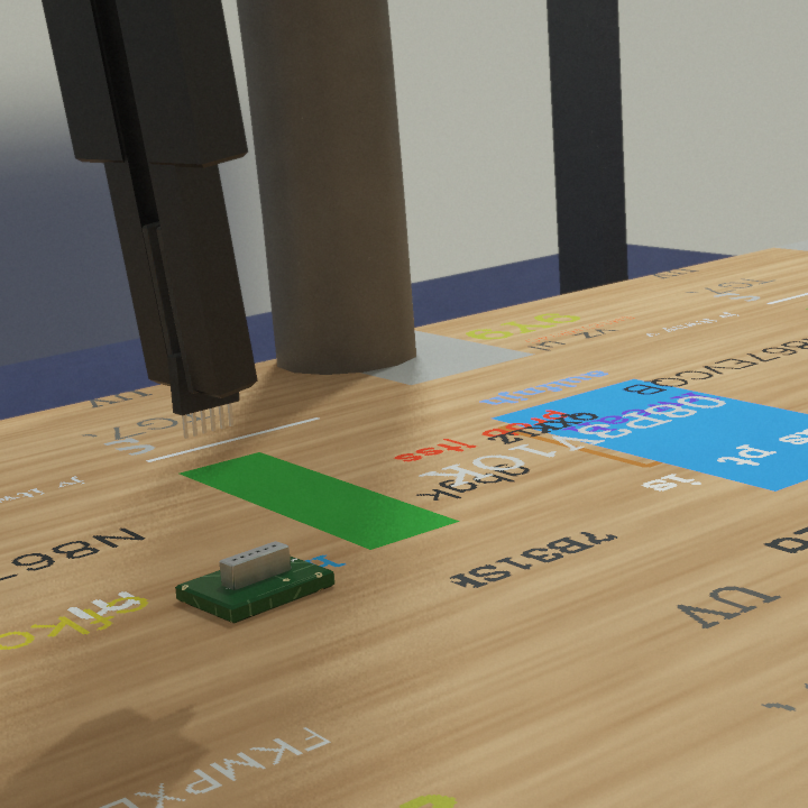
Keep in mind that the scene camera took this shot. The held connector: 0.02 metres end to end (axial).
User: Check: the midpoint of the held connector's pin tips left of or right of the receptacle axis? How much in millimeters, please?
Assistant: left, 8 mm

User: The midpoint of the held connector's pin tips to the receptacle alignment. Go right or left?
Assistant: right

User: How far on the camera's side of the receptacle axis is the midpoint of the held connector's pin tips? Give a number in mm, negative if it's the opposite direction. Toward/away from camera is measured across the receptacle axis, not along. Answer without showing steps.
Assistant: 33

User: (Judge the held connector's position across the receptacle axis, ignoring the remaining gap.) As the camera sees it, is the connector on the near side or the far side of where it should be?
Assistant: the near side
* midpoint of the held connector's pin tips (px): (209, 432)
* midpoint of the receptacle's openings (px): (254, 552)
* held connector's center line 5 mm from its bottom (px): (207, 411)
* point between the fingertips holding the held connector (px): (203, 385)
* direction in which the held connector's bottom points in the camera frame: [0.06, 0.97, 0.24]
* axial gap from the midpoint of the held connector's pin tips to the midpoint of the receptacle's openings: 42 mm
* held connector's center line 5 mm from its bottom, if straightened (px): (206, 411)
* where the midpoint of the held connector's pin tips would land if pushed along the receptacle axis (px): (227, 602)
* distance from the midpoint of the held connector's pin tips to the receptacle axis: 34 mm
